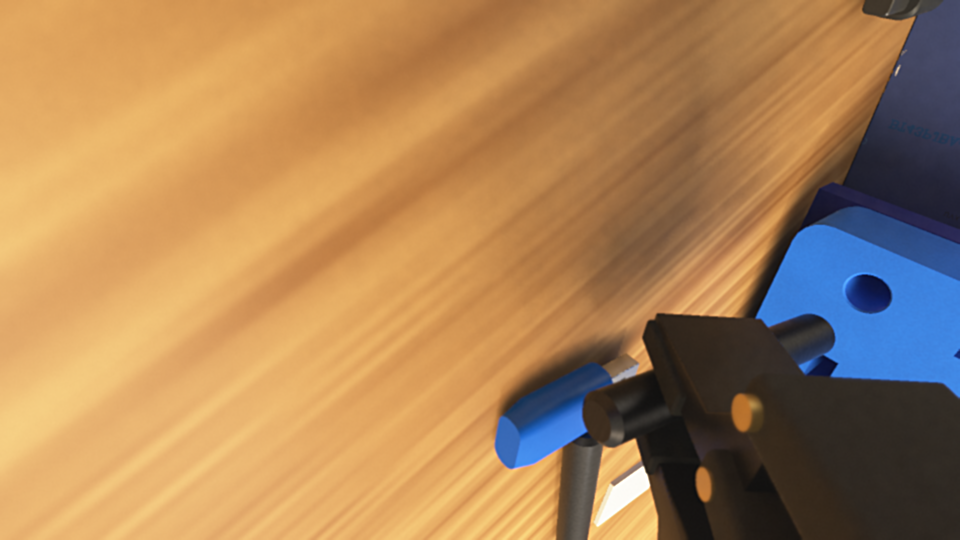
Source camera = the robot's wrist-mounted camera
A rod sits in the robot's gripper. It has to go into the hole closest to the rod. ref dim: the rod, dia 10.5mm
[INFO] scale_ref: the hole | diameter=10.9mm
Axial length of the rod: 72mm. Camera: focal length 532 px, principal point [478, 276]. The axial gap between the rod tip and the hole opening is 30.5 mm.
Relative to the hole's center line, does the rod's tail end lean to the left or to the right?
Left
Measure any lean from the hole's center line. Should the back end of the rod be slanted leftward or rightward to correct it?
It should be slanted rightward.
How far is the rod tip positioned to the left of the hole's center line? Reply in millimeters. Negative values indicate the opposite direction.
-0.1
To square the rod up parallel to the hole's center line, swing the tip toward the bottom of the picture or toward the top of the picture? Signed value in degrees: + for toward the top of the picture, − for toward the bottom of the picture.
+6
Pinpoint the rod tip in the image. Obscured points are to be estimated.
[815, 333]
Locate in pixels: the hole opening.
[866, 293]
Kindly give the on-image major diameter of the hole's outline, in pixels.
47 px
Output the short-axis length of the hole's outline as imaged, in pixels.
36 px
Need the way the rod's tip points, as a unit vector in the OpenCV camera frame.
[0.85, -0.17, 0.49]
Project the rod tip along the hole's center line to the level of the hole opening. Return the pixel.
[867, 293]
